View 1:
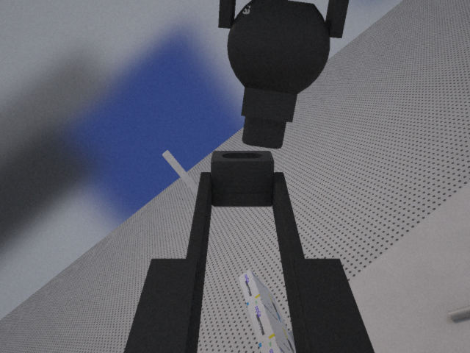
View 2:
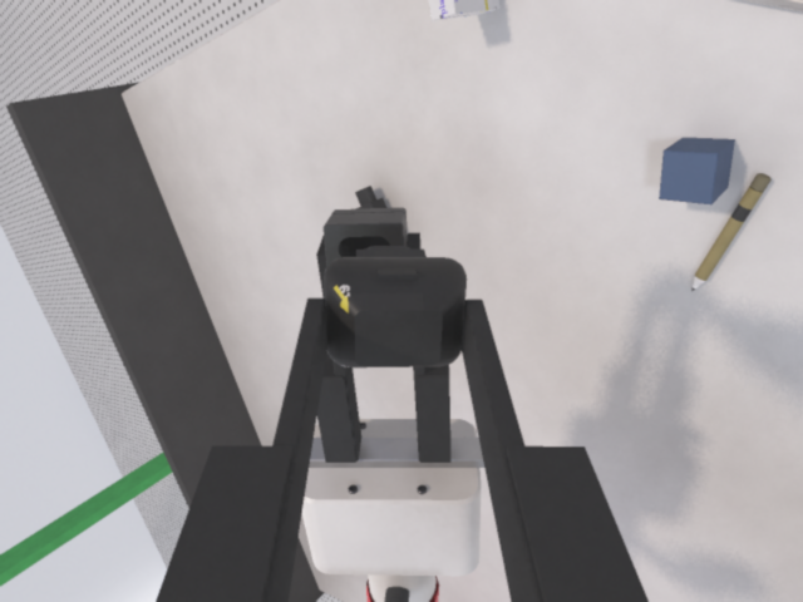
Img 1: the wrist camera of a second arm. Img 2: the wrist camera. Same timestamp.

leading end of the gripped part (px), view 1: (261, 144)
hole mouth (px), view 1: (242, 155)
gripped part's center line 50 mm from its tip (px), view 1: (278, 35)
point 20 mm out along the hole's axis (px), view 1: (242, 115)
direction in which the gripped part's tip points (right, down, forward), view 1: [-0.12, 0.92, 0.36]
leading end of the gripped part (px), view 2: (388, 257)
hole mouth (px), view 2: (364, 249)
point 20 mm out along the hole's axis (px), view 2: (357, 266)
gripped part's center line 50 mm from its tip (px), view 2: (395, 317)
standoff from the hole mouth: 6 mm
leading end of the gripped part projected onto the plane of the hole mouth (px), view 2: (389, 252)
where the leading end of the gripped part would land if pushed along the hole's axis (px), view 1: (261, 156)
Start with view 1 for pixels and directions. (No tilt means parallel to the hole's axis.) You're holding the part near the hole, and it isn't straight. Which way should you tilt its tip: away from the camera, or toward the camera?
toward
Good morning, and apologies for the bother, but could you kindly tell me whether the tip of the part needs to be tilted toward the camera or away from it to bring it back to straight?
Toward
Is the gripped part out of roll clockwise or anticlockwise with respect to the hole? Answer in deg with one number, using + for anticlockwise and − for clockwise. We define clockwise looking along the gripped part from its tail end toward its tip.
-4
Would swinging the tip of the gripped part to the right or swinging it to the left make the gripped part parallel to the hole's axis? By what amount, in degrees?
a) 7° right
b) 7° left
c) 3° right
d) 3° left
a
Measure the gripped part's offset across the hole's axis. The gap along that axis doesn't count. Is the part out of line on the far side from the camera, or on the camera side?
On the camera side, 1 mm.
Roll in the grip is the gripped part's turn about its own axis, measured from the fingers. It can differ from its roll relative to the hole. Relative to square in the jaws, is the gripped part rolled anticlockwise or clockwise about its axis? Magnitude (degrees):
0°
